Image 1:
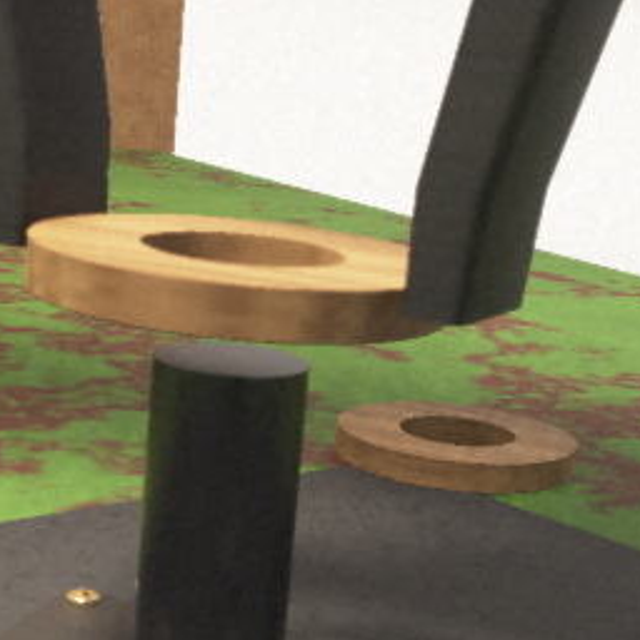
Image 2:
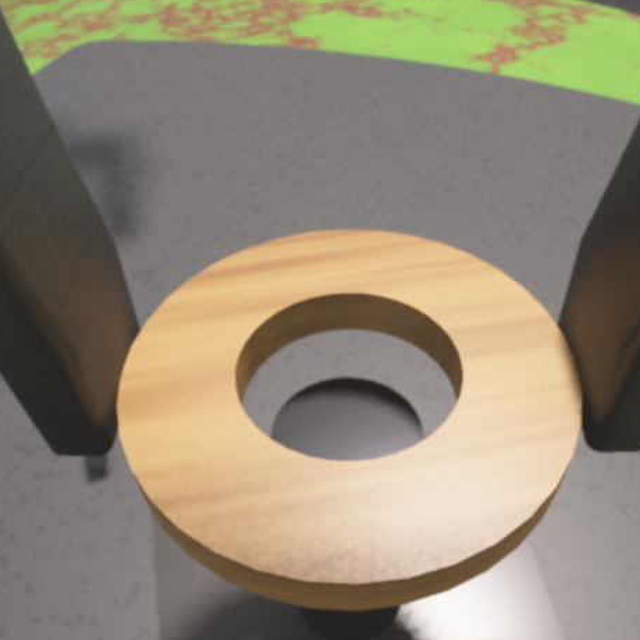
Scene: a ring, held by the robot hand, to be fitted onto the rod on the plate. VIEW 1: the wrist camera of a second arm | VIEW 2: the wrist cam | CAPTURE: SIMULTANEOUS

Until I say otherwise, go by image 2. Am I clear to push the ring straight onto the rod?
Yes. It's lined up and straight, so push it straight on.
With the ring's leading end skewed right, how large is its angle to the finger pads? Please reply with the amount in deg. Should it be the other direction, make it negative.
0.4
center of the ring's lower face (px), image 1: (239, 299)
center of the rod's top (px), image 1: (231, 358)
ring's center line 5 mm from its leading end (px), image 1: (242, 263)
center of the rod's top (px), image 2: (347, 433)
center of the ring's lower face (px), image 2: (349, 404)
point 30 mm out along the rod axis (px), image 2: (344, 268)
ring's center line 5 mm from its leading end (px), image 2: (349, 379)
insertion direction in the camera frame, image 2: [0.01, 0.64, 0.76]
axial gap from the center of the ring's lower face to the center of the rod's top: 8.3 mm
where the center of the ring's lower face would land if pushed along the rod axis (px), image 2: (349, 442)
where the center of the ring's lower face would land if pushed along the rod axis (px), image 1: (234, 356)
